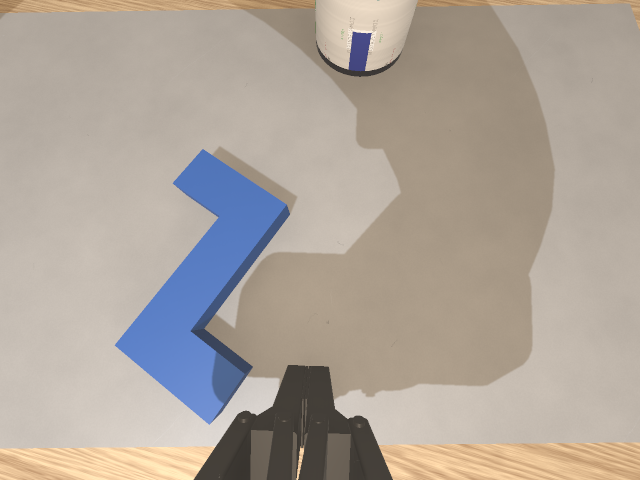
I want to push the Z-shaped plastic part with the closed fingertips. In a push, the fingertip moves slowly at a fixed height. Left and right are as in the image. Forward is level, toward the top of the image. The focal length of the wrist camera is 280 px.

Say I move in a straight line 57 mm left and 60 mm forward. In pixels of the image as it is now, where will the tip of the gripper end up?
(211, 273)

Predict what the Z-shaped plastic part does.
It slides along with almost no turn.
